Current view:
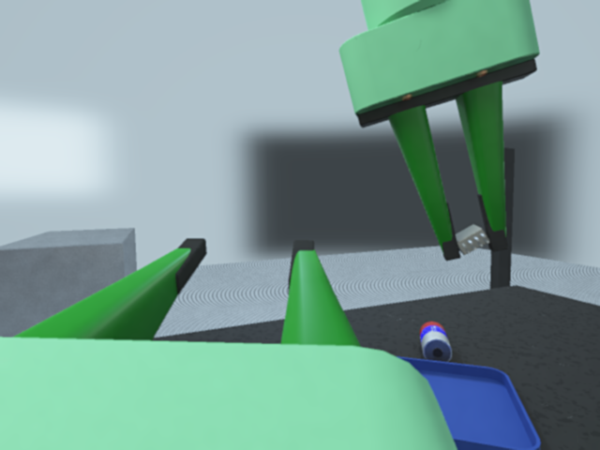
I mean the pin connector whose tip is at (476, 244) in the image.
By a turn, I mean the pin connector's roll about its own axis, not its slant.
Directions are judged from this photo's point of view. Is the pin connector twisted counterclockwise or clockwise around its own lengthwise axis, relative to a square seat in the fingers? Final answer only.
counterclockwise
